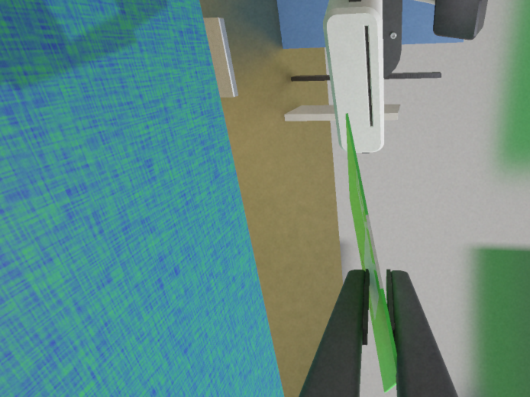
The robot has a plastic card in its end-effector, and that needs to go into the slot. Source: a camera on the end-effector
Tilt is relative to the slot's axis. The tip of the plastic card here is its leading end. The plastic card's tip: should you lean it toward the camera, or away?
away
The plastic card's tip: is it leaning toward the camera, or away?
toward
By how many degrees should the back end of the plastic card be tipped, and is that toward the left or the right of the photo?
12°, toward the left.
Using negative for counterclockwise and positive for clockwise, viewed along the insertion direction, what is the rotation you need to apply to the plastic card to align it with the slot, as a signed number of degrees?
-3°
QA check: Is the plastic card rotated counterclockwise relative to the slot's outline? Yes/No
No
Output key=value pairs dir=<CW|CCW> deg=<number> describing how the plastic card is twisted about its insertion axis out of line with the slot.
dir=CW deg=3
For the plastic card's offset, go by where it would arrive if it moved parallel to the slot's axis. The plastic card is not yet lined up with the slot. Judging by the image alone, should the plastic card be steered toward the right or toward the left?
Toward the right
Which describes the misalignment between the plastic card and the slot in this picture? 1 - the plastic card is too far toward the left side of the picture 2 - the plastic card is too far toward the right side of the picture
1
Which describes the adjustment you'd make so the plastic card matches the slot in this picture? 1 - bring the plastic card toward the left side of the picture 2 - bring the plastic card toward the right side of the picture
2
